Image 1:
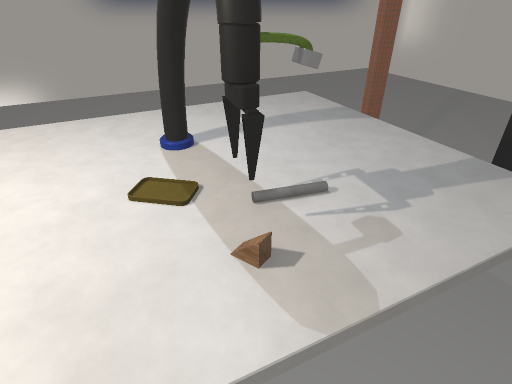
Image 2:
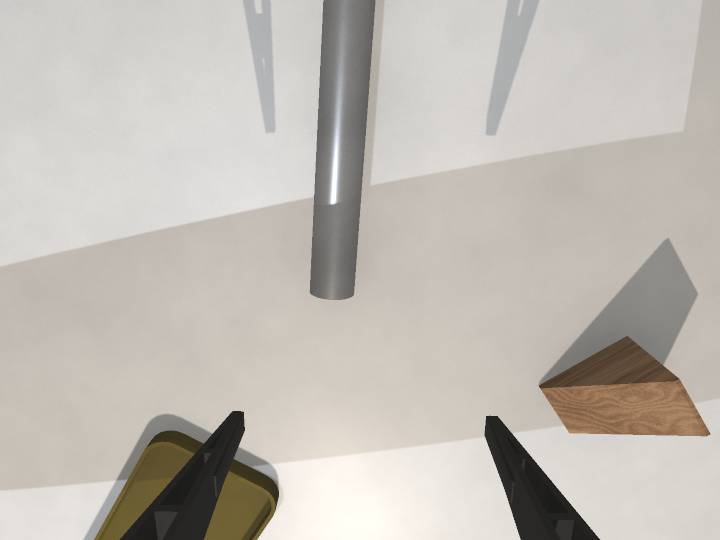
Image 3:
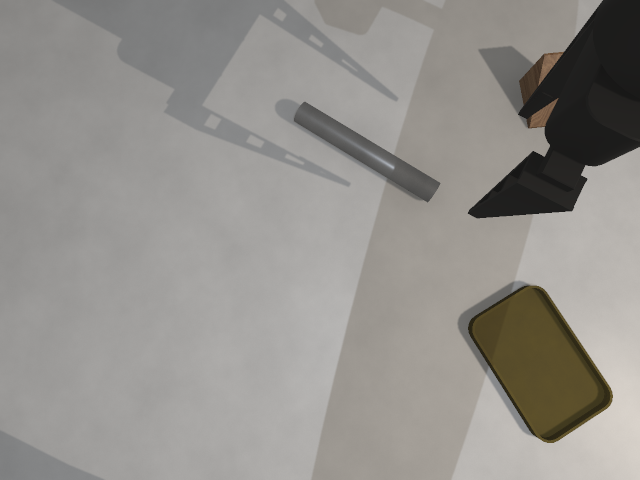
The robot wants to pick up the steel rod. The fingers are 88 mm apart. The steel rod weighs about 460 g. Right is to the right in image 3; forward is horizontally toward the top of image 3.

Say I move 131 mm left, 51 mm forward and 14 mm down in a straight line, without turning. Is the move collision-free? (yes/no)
yes
